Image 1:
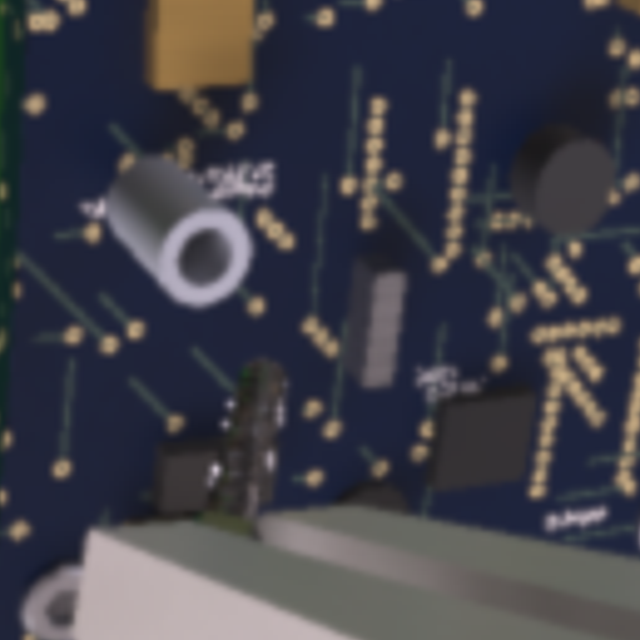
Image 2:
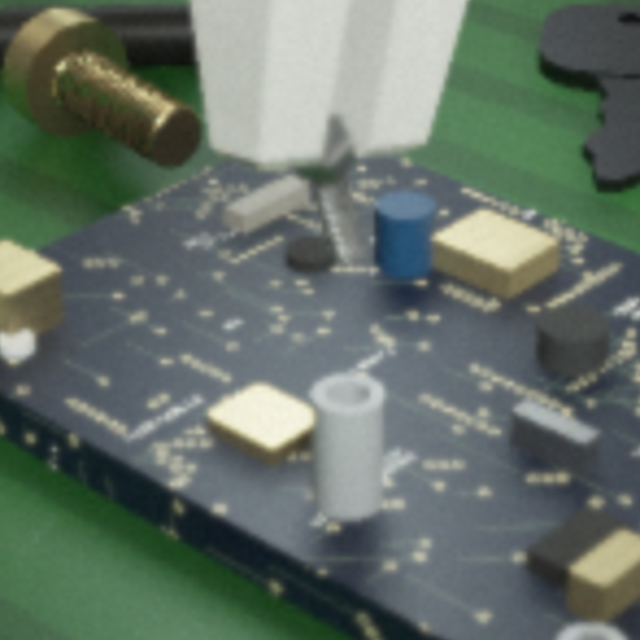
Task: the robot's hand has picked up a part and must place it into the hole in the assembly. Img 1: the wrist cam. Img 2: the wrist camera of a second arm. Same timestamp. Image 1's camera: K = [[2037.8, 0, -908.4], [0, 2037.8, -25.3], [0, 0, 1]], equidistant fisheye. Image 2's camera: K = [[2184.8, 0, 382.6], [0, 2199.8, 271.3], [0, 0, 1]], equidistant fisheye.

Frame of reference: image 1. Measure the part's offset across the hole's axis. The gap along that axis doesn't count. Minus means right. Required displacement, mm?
-1.8 mm
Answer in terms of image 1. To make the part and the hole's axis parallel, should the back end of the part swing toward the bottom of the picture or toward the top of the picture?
up
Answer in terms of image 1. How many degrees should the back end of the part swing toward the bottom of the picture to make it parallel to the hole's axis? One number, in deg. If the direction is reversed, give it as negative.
-17
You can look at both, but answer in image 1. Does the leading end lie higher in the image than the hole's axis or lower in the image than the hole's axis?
lower
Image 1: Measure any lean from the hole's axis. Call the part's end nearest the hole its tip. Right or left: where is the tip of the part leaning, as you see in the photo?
right
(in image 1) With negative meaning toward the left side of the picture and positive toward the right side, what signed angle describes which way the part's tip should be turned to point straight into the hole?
-26°
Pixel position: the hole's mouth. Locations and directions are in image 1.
(205, 257)
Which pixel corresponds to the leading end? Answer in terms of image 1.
(263, 378)
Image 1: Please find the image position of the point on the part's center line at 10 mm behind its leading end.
(236, 491)
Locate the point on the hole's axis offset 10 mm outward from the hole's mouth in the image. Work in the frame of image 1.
(262, 315)
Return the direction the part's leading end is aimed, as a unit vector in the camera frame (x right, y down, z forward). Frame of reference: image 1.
[0.57, -0.45, 0.69]
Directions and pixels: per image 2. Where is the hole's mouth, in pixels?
(347, 393)
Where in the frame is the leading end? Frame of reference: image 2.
(347, 251)
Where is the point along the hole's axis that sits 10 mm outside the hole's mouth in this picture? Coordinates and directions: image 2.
(348, 293)
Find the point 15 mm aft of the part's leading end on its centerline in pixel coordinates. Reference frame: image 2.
(322, 153)
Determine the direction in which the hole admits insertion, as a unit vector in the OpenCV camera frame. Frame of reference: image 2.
[-0.01, 0.87, 0.49]
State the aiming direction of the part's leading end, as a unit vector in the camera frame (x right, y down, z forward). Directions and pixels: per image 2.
[0.11, 0.49, 0.86]
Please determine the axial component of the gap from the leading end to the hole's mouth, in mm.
15.4 mm
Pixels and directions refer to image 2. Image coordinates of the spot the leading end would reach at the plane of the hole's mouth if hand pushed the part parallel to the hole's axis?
(346, 408)
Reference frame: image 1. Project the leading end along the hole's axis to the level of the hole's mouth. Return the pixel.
(176, 282)
